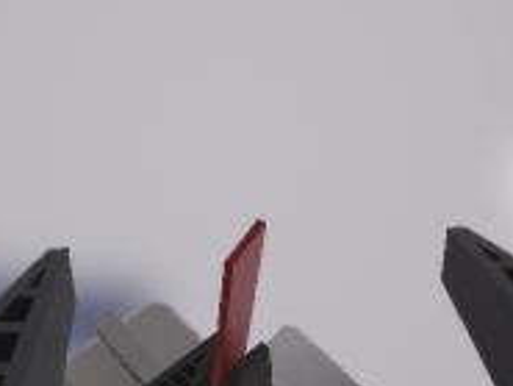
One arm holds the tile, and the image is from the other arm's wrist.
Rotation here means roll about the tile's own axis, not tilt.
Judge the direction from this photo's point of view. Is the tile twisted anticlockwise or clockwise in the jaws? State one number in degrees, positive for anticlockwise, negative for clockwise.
15
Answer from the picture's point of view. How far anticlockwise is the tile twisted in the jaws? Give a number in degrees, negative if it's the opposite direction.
15
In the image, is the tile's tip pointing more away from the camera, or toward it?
toward
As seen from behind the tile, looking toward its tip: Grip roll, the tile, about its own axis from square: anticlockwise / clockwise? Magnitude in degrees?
clockwise, 15°
